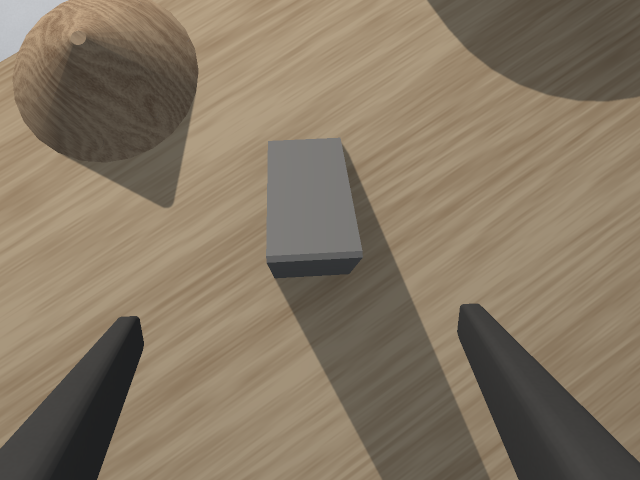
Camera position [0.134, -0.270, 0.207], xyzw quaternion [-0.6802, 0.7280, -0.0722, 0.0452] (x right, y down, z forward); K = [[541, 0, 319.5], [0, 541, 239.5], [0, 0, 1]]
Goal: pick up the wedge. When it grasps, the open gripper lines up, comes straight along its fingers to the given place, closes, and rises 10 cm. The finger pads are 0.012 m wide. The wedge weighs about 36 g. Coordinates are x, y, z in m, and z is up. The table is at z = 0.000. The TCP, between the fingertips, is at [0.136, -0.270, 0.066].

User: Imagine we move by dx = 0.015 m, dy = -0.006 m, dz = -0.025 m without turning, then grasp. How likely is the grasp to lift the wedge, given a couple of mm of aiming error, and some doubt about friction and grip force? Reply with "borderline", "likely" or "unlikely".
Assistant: borderline
